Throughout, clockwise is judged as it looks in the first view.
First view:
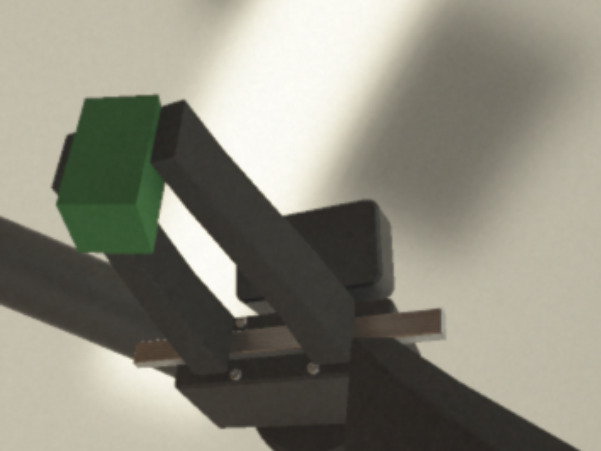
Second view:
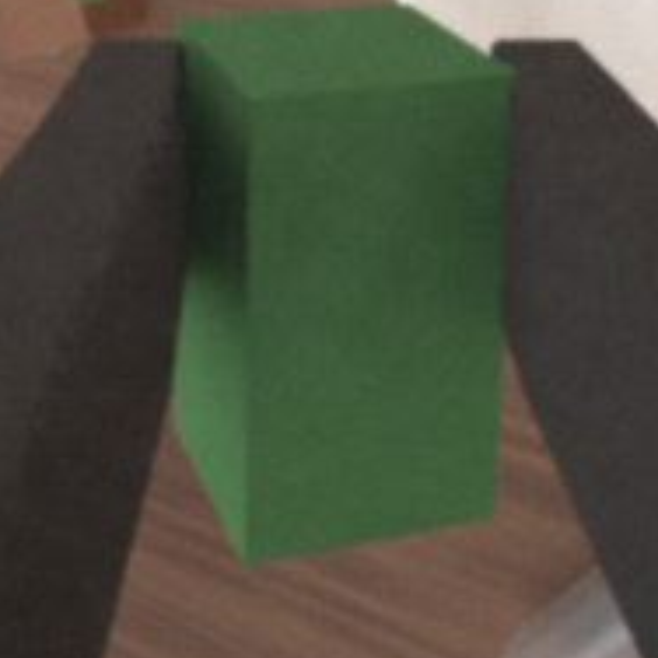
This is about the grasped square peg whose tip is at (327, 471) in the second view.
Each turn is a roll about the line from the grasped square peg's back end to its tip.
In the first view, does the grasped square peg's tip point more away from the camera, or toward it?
toward
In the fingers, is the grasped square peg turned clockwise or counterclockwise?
clockwise
